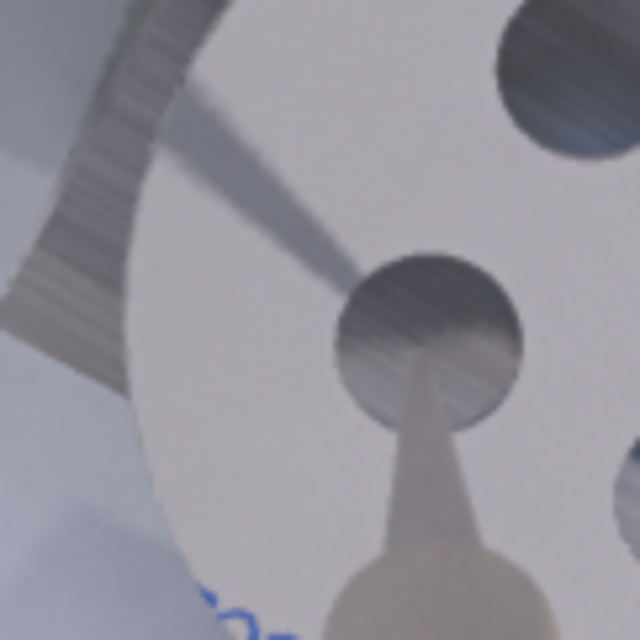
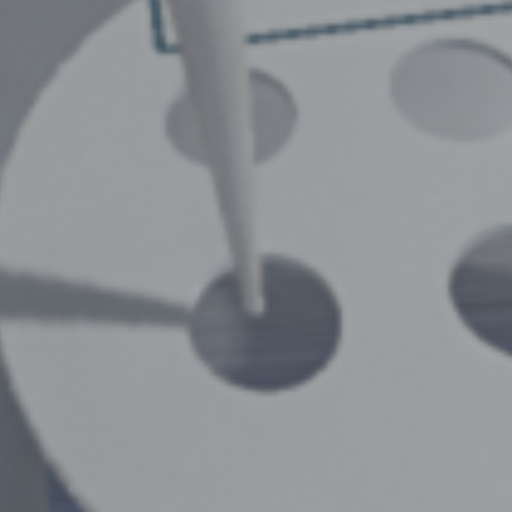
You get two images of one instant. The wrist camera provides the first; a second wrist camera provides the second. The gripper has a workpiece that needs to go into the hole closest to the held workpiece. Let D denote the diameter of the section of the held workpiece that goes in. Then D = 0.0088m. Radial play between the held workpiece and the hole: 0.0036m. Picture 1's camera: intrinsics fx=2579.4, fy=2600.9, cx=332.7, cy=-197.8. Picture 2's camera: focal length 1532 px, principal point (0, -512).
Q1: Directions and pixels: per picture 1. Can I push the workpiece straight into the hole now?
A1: Yes. It's lined up and straight, so slide it straight in.
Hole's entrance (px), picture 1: (428, 345)
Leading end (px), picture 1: (418, 356)
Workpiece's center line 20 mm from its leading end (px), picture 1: (425, 445)
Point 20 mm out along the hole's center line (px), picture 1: (438, 433)
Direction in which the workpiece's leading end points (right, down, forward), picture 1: [0.01, -0.13, 0.99]
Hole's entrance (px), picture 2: (263, 319)
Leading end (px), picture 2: (254, 308)
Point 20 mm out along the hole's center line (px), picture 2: (243, 178)
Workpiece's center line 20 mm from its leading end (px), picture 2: (231, 166)
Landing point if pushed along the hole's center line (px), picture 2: (256, 324)
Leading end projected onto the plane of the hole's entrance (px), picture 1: (417, 346)
